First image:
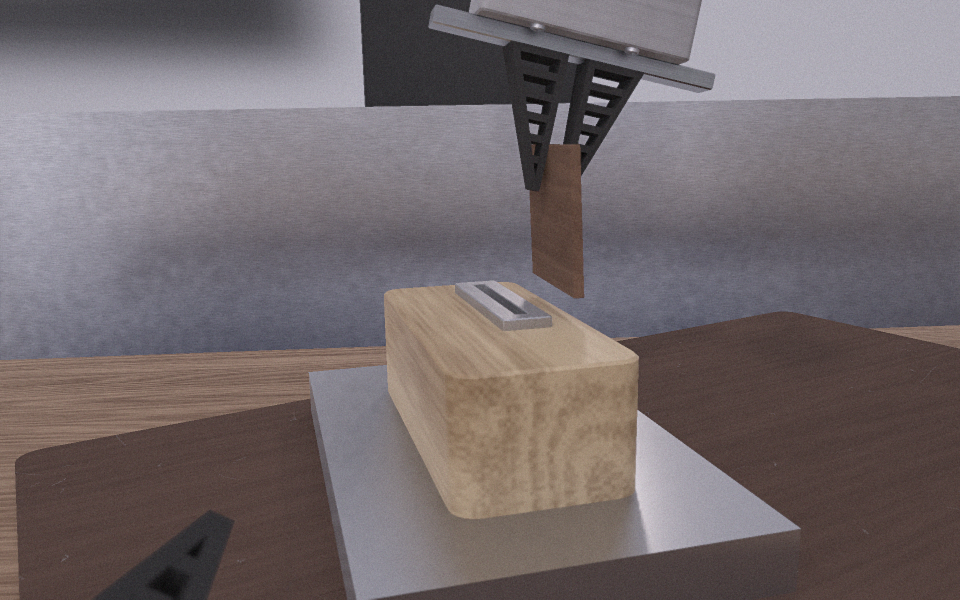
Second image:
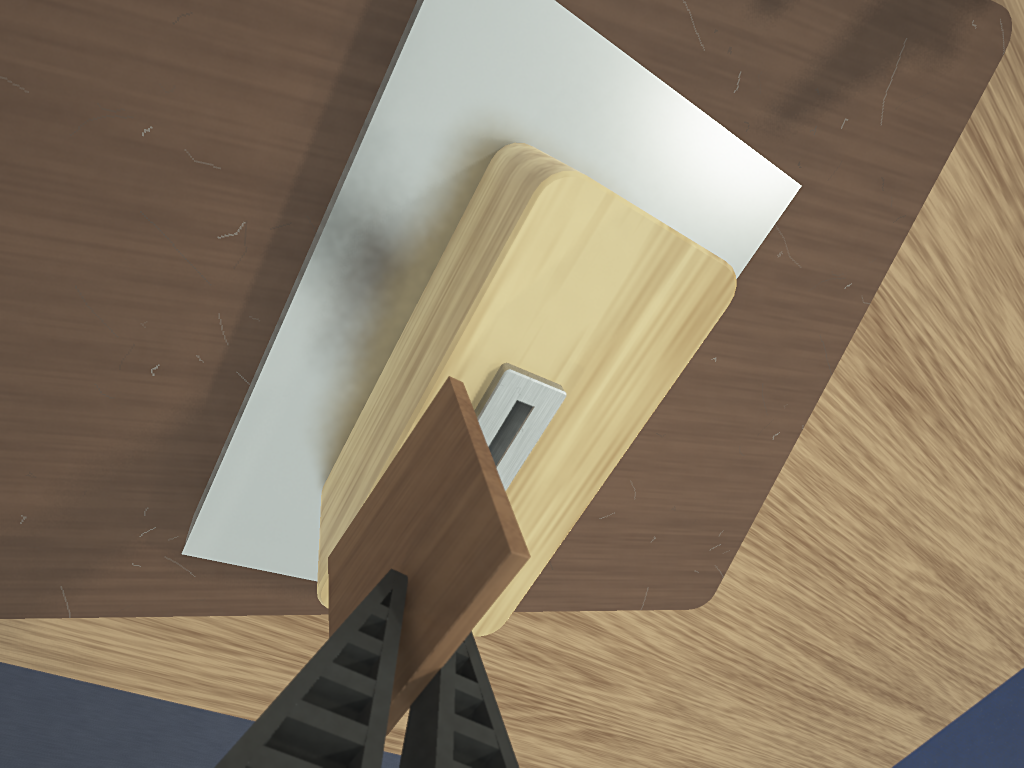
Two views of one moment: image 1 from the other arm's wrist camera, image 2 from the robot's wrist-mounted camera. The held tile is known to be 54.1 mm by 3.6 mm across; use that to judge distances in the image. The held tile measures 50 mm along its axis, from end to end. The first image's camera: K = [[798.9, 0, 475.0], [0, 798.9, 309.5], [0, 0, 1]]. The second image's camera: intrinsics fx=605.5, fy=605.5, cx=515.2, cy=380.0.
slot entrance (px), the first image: [498, 297]
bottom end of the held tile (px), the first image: [556, 284]
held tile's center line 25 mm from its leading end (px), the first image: [553, 216]
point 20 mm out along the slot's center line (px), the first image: [497, 242]
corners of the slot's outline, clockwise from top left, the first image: [473, 284], [484, 283], [528, 313], [515, 314]
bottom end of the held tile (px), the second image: [392, 473]
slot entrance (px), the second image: [469, 494]
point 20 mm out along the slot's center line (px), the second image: [486, 553]
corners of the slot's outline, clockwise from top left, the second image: [517, 401], [533, 407], [427, 576], [412, 573]
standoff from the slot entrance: 3.7 mm
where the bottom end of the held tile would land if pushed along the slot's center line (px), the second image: [390, 464]
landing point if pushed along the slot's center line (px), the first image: [556, 294]

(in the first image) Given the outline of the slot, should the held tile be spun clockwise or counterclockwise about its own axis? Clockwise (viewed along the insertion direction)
counterclockwise

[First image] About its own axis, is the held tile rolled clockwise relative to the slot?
yes

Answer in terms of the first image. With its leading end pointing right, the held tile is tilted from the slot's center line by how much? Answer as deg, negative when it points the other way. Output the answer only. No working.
2

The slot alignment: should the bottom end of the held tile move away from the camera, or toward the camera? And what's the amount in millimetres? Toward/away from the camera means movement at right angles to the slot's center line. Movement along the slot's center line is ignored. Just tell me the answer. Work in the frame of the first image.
toward, 5.0 mm

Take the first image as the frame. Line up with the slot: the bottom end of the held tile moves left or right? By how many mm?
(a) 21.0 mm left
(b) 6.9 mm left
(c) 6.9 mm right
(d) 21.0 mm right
a

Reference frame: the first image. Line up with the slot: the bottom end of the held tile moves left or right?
left

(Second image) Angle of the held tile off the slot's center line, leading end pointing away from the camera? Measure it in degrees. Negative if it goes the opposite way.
-2

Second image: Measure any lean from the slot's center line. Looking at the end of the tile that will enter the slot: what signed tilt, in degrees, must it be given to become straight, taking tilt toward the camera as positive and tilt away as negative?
-2°

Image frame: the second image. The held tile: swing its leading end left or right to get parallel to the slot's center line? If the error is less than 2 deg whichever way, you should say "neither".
neither
